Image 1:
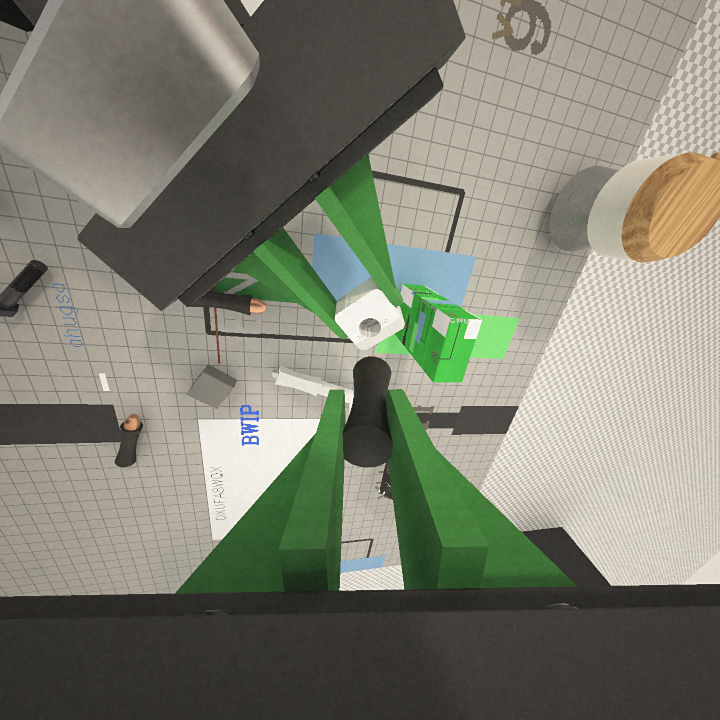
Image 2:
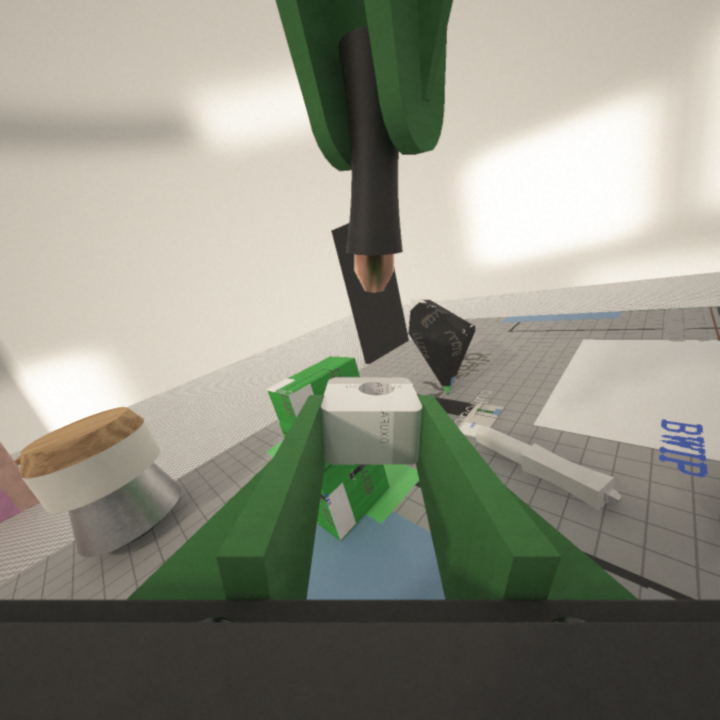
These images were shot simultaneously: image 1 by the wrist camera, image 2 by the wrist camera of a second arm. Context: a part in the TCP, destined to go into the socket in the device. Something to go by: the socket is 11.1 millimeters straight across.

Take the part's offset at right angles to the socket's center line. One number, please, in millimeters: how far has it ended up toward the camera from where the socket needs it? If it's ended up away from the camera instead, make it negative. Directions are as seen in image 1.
+1.9 mm

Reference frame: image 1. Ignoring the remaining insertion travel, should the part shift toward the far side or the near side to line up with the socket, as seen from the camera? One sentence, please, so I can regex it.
It should shift toward the far side.

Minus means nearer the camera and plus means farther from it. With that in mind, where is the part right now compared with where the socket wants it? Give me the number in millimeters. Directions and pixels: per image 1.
-1.9 mm

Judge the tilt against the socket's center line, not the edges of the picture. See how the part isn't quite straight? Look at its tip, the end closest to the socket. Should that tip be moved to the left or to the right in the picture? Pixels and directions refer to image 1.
Left

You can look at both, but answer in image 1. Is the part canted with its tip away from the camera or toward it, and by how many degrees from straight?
Tip away from the camera, 9.8°

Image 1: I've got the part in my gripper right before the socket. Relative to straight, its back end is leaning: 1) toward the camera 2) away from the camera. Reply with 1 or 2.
1

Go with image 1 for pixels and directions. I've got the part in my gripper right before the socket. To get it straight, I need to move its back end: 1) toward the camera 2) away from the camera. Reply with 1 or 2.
2
